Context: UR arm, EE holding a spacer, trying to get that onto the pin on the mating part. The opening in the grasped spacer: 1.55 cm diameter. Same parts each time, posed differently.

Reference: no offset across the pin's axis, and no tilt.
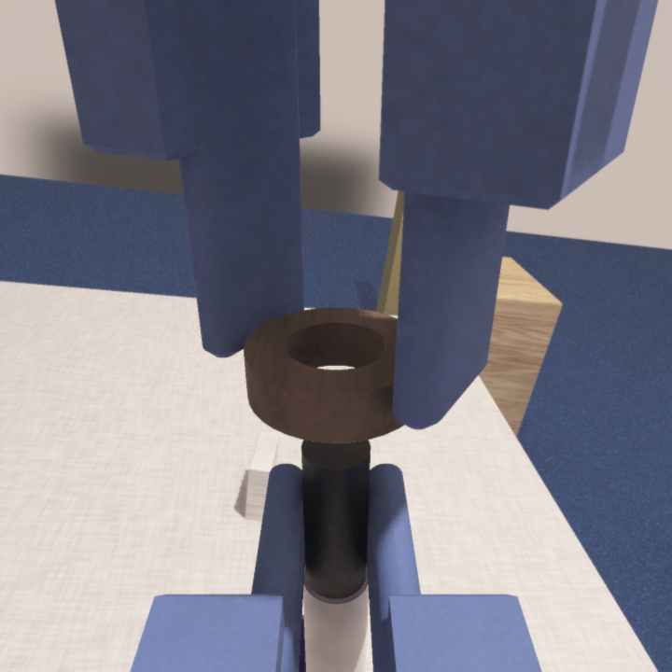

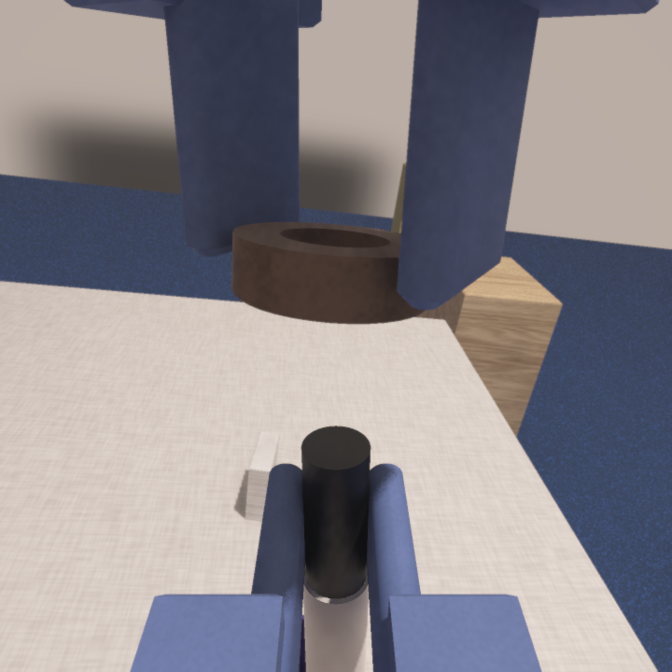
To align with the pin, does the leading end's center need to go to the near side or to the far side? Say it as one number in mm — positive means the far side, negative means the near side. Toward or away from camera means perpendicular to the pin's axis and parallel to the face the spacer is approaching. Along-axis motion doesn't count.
1.2
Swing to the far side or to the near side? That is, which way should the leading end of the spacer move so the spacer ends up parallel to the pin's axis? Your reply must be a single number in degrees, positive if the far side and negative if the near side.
8
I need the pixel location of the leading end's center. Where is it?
[330, 294]
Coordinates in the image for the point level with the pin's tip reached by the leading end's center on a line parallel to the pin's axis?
[331, 451]
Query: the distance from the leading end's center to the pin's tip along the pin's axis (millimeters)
28.3

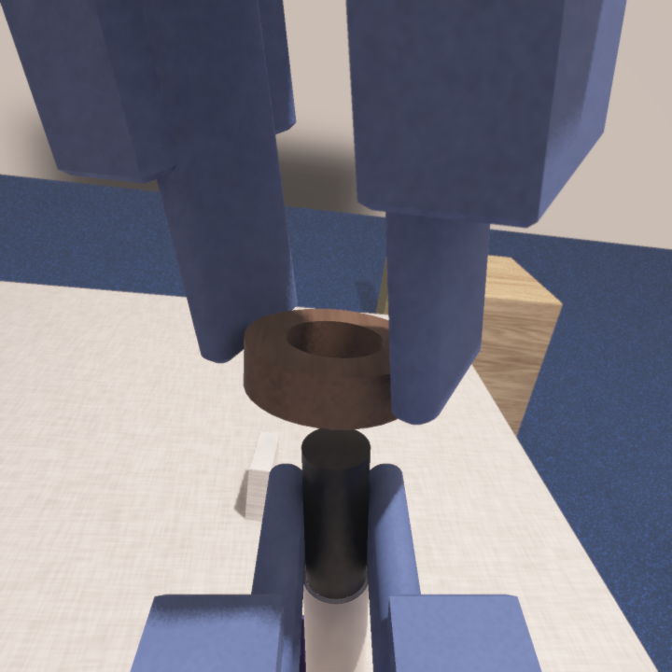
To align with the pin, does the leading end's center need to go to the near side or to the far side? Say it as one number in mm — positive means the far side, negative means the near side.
-1.2
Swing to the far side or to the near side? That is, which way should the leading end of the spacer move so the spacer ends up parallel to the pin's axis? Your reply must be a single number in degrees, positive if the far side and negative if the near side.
5
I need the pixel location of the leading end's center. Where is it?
[330, 385]
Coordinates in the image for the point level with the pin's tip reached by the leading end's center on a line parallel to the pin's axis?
[331, 442]
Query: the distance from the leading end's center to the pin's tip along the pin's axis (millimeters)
11.5

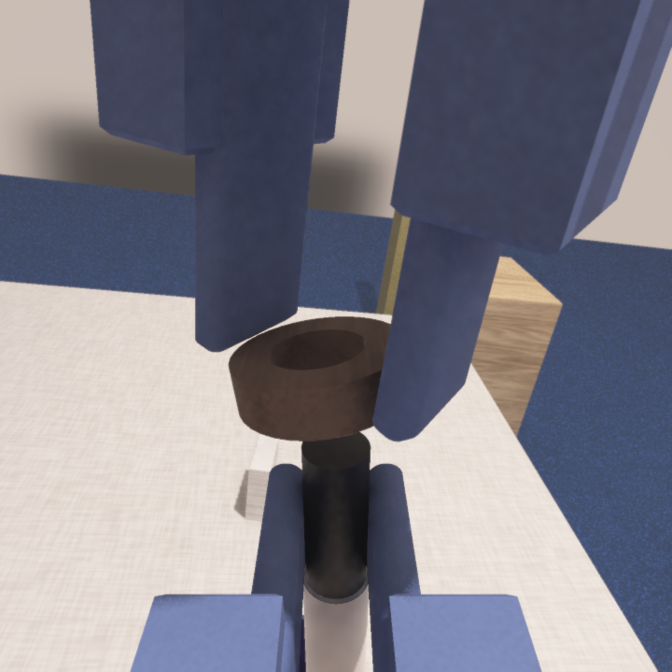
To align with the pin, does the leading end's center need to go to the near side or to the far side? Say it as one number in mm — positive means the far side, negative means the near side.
-1.2
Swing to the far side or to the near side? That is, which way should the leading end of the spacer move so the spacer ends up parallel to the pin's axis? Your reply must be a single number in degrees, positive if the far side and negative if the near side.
5
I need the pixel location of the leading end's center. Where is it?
[324, 394]
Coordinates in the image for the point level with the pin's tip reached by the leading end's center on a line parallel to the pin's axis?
[324, 442]
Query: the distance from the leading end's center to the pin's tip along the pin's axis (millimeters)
9.8

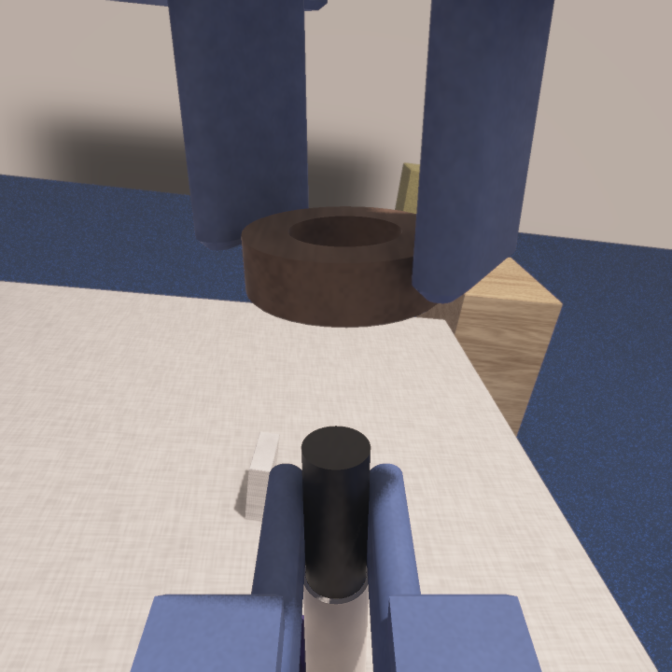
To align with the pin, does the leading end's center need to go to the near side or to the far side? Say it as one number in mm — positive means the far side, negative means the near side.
1.1
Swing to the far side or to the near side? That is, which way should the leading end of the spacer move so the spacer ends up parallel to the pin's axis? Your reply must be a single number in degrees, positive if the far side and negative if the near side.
0
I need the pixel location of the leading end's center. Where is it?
[345, 286]
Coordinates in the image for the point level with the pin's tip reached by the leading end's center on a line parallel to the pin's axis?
[343, 450]
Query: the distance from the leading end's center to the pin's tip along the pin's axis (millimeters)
29.5

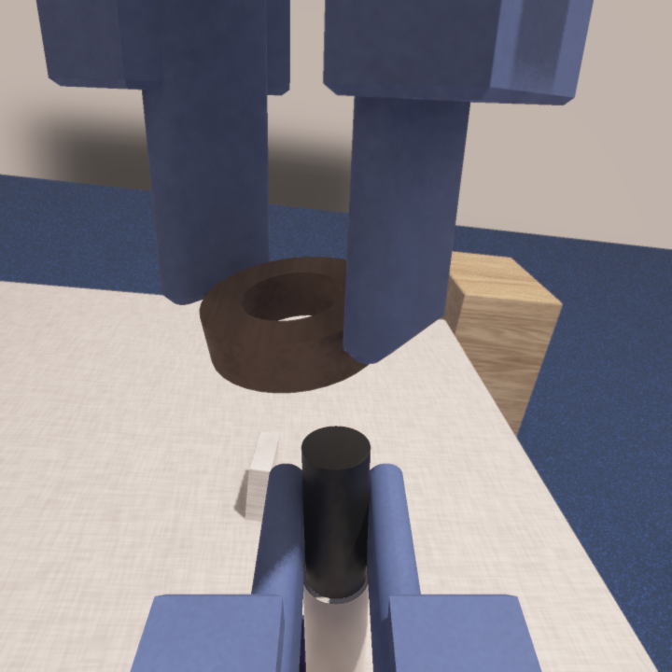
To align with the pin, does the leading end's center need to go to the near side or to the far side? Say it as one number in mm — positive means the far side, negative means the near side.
-4.0
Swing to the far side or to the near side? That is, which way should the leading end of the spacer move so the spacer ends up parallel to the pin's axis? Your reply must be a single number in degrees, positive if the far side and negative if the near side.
-5
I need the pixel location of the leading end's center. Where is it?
[298, 340]
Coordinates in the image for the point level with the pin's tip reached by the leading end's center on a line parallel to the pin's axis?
[301, 433]
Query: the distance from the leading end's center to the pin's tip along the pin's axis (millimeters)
18.4

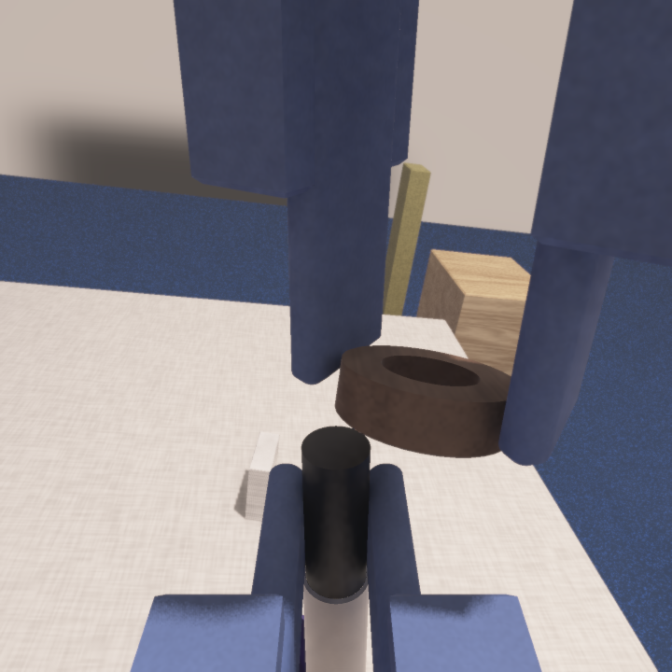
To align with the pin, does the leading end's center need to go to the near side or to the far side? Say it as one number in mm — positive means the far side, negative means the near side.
0.9
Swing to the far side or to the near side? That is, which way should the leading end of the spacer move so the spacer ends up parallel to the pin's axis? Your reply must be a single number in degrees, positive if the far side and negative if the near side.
15
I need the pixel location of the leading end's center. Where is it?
[421, 418]
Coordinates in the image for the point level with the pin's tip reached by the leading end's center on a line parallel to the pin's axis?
[418, 454]
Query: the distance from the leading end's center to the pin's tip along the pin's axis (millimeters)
7.3

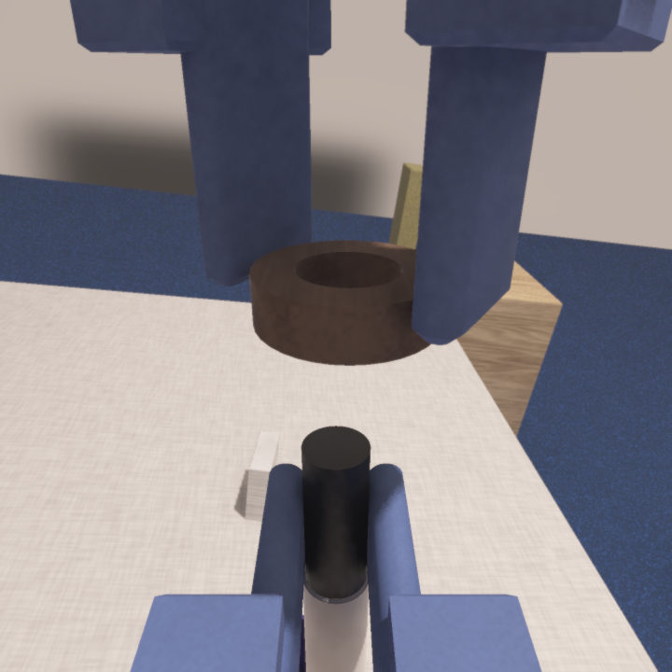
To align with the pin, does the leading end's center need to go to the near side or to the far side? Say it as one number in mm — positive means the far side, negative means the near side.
0.0
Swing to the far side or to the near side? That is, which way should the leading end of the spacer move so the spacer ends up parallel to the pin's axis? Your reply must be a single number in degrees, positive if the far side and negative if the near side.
0
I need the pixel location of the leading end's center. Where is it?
[347, 320]
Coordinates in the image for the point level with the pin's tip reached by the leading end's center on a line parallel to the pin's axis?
[346, 446]
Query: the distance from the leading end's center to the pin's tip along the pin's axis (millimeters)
23.6
